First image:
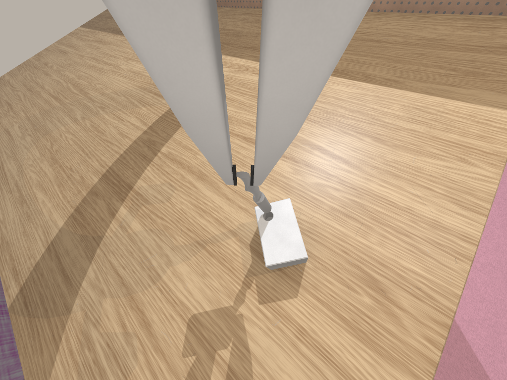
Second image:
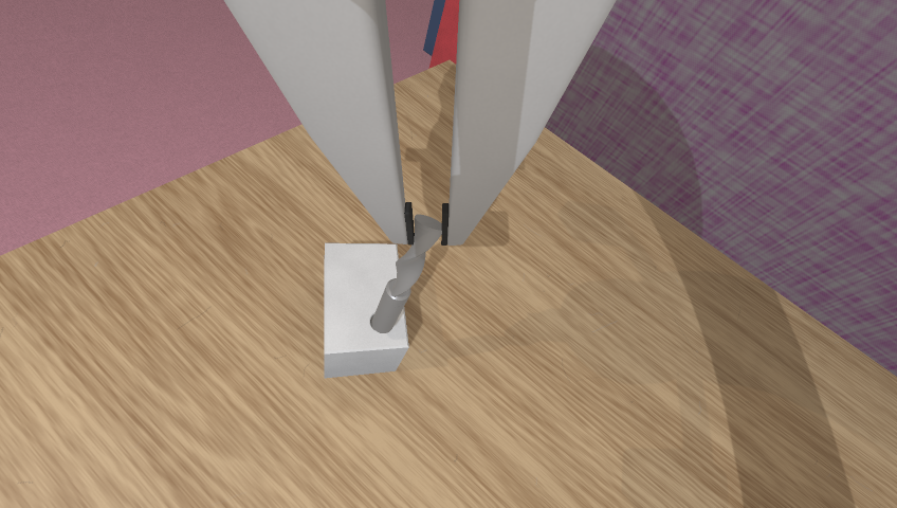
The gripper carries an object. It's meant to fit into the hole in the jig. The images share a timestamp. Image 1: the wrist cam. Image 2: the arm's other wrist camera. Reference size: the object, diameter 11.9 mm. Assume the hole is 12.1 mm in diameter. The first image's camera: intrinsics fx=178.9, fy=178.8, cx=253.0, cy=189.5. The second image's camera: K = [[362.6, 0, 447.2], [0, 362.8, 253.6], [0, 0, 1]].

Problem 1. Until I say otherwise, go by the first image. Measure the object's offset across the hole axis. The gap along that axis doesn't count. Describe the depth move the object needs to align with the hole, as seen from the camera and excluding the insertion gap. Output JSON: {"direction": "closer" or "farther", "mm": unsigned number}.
{"direction": "closer", "mm": 5.5}
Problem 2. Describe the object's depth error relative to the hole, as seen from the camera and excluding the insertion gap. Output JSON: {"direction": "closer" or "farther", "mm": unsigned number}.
{"direction": "farther", "mm": 5.5}
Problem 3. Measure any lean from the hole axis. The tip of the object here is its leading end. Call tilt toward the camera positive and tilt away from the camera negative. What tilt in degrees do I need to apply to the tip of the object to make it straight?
+2°
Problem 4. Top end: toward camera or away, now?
toward
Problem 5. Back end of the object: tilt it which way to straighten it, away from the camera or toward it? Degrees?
Away from the camera, 2°
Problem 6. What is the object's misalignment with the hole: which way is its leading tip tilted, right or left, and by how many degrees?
Right, 5 degrees
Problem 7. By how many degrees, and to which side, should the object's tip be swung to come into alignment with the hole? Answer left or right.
5 degrees, left
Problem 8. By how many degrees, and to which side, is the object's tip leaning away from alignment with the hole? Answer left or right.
5 degrees, right
